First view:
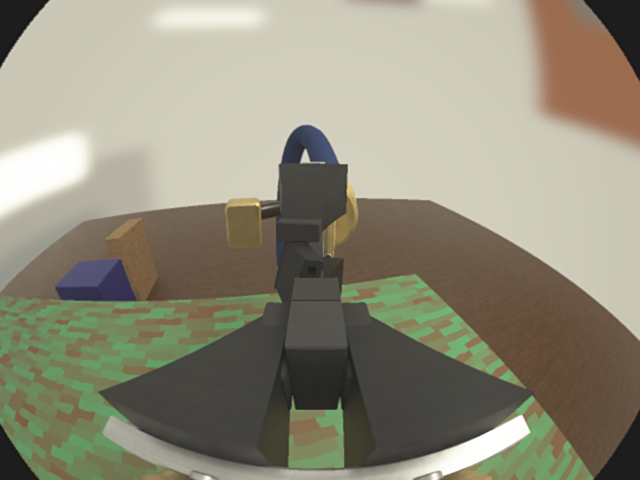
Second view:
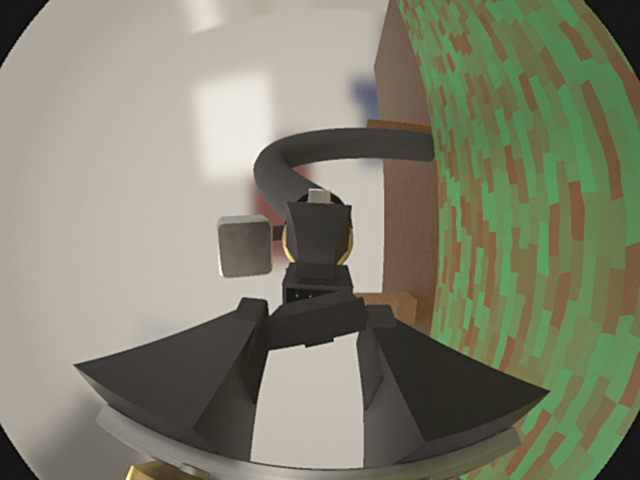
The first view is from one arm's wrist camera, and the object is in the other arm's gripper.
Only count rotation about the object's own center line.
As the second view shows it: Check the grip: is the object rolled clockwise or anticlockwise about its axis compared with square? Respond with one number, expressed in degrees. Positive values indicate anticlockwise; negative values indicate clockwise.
17

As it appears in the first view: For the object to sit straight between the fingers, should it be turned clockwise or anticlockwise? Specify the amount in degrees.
anticlockwise, 17 degrees
